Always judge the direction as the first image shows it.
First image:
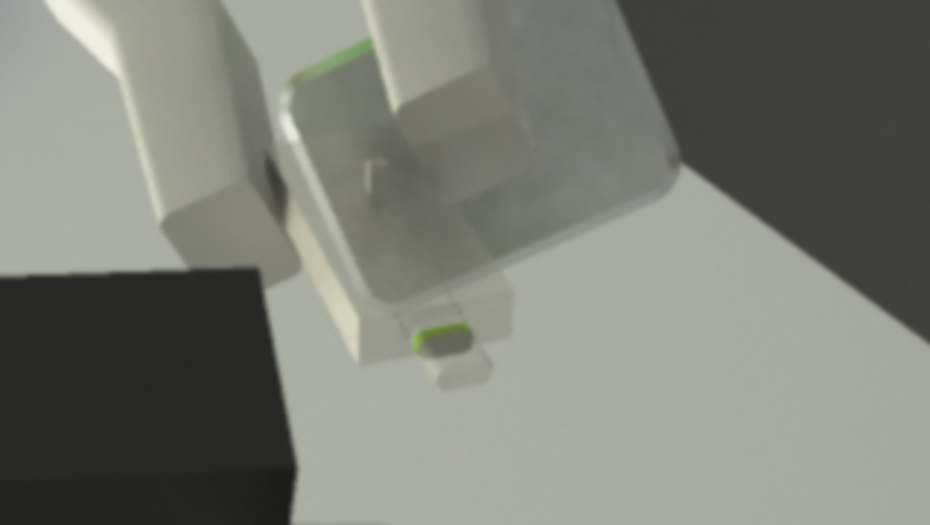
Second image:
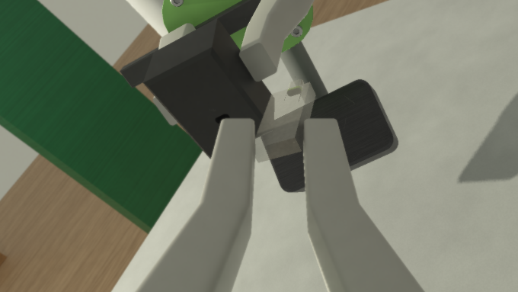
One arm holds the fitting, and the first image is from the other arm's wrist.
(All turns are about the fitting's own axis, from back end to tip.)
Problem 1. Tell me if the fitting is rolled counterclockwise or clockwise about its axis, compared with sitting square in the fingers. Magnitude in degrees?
clockwise, 25 degrees
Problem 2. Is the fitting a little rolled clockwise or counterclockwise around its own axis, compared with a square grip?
clockwise
